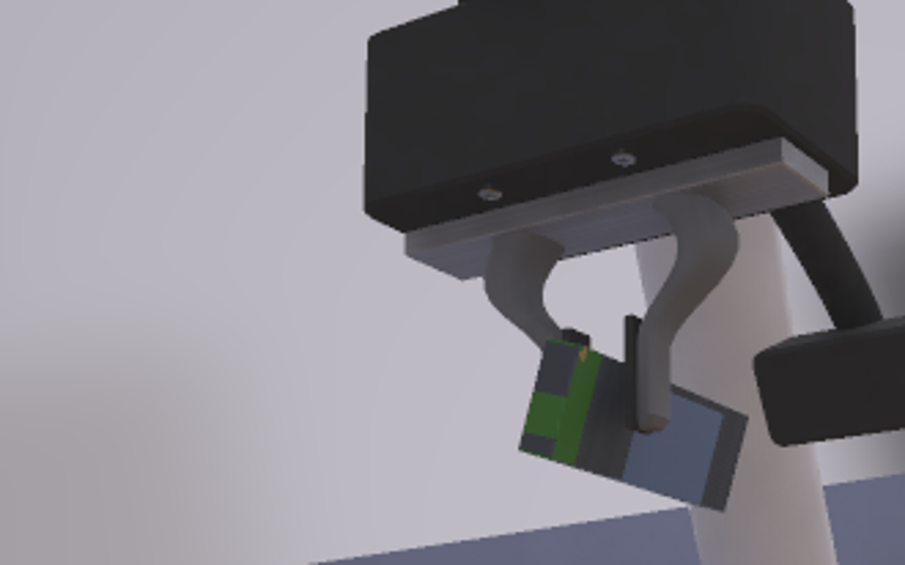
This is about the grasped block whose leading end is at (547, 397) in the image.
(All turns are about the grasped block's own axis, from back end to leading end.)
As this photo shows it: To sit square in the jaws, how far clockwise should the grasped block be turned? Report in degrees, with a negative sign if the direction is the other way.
-18

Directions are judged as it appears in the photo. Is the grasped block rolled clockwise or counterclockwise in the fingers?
clockwise
